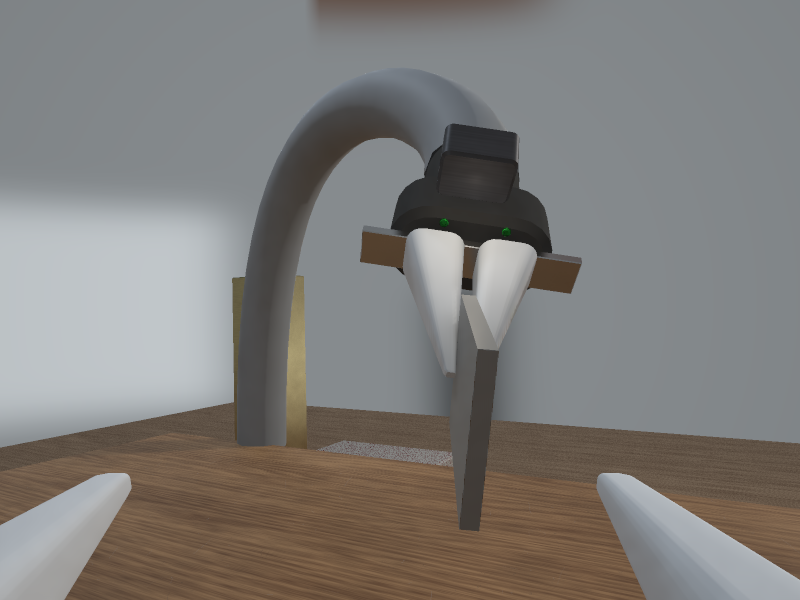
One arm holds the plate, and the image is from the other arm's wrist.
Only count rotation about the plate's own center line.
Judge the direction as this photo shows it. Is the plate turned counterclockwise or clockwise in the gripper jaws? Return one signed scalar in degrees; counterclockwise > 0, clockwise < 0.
4
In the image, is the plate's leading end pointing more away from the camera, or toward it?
toward
